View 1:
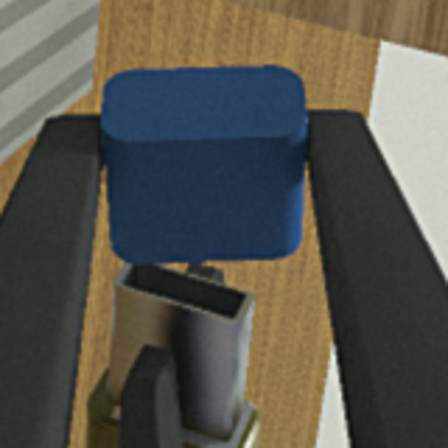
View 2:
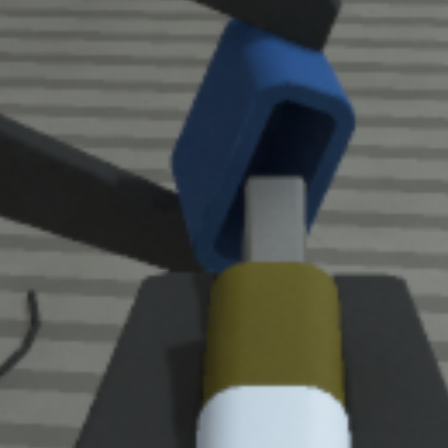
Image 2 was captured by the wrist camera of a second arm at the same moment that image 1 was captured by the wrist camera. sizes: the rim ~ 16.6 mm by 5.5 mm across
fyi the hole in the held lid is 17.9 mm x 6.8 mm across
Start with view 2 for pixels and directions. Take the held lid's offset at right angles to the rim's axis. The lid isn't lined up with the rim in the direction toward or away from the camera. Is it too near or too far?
Too near

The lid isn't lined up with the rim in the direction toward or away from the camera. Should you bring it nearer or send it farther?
Farther

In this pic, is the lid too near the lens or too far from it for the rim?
Too near

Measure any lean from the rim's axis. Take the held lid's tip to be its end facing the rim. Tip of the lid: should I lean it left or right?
Left.

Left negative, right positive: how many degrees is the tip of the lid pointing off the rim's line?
10°

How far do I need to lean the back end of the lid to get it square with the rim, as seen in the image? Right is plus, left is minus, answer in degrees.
10°
